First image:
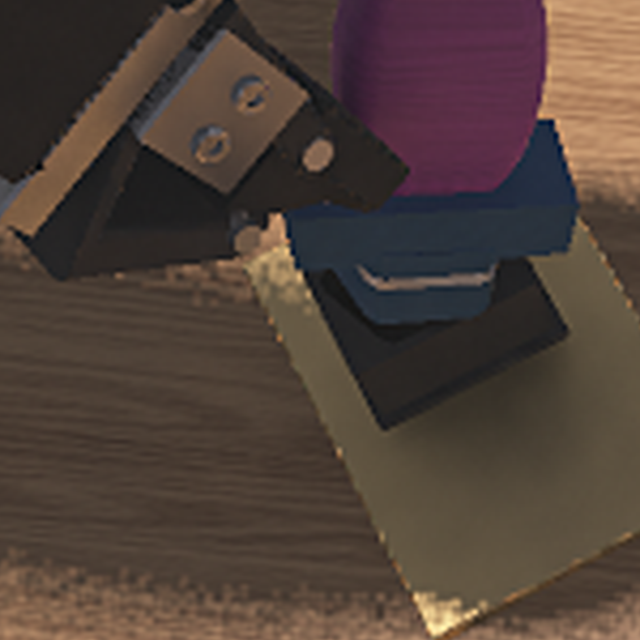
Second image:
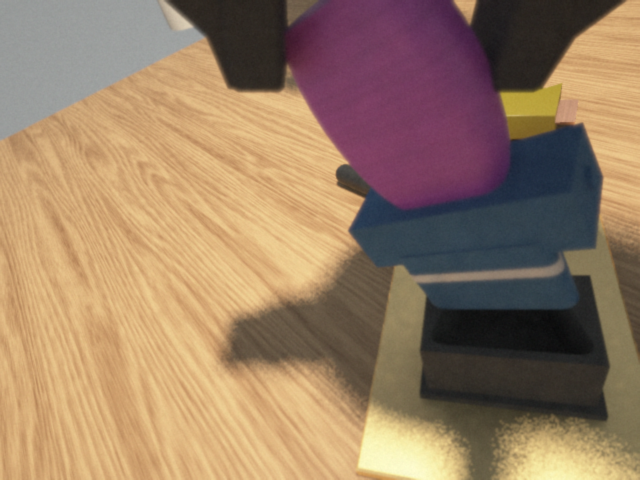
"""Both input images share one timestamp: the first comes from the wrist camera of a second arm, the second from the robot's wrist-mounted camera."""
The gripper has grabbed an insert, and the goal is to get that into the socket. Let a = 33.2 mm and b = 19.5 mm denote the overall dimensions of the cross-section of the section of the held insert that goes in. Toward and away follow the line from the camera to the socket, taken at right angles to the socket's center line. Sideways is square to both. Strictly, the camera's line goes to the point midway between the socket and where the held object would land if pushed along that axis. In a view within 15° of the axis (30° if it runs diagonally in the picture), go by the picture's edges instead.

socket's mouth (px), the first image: [418, 277]
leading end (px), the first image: [418, 278]
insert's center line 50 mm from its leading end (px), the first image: [439, 80]
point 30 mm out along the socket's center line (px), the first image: [368, 190]
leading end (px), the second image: [505, 277]
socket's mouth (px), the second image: [505, 312]
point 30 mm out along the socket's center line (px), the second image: [508, 220]
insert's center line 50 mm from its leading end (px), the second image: [402, 106]
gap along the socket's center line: 7.4 mm
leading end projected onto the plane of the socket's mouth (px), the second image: [505, 296]
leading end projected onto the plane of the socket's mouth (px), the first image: [429, 298]
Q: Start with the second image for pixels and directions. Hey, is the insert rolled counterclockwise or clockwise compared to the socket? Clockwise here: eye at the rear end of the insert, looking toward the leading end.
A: clockwise
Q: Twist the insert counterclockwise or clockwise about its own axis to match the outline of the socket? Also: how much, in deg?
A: counterclockwise, 13 degrees
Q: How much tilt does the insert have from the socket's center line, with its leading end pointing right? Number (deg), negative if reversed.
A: +21
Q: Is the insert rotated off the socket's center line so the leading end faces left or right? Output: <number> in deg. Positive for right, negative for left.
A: +21
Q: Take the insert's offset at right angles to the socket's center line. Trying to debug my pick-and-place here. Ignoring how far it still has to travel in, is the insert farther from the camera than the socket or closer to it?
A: Farther
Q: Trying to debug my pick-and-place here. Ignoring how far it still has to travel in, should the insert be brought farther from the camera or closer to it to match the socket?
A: Closer
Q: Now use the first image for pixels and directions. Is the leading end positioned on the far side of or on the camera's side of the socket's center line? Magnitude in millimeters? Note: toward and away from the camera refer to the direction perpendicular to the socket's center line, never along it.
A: camera's side, 4.9 mm
